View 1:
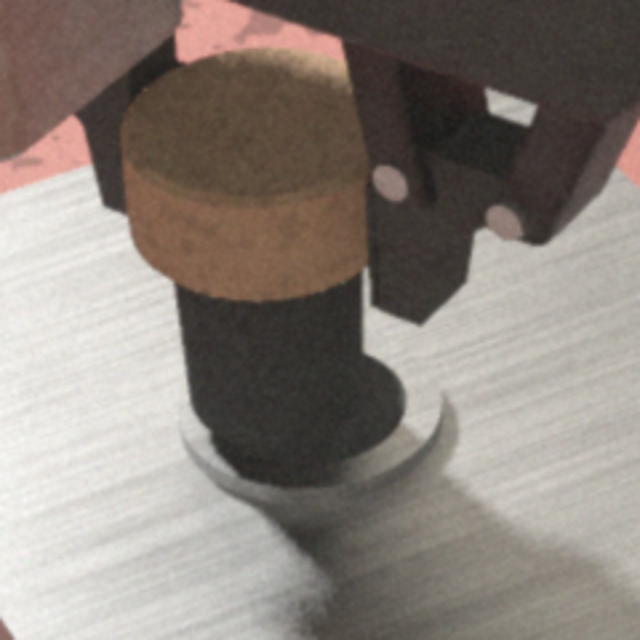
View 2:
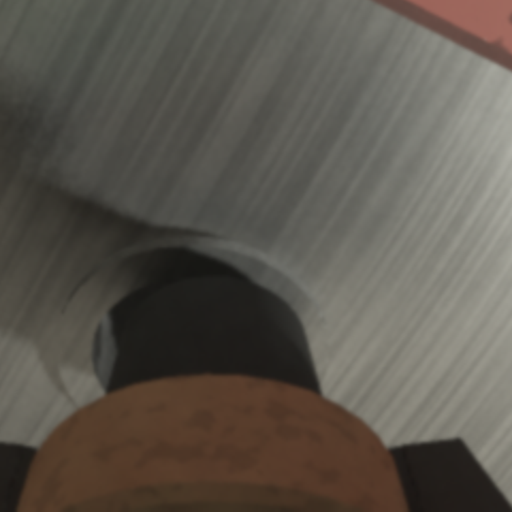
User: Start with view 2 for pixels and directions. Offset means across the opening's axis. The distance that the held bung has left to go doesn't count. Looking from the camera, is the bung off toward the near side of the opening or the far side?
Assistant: Near side
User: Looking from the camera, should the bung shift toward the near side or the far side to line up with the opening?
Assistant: Far side
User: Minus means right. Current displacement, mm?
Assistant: -2.6 mm
